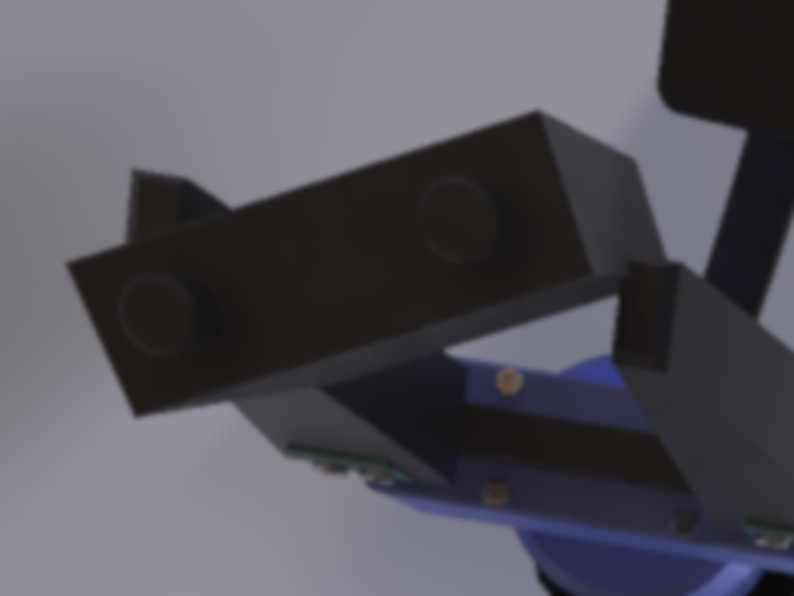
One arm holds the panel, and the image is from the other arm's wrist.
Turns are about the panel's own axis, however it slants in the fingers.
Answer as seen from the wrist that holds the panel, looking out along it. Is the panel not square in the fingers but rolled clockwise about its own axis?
Yes
